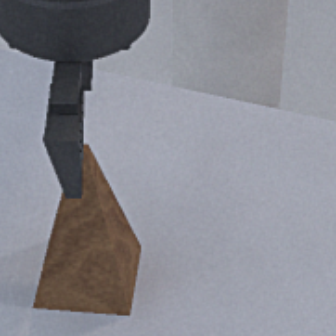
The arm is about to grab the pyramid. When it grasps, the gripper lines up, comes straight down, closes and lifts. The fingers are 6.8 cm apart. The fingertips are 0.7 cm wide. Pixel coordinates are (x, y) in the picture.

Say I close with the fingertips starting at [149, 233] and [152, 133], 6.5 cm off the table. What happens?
The fingers miss it, and close on air.
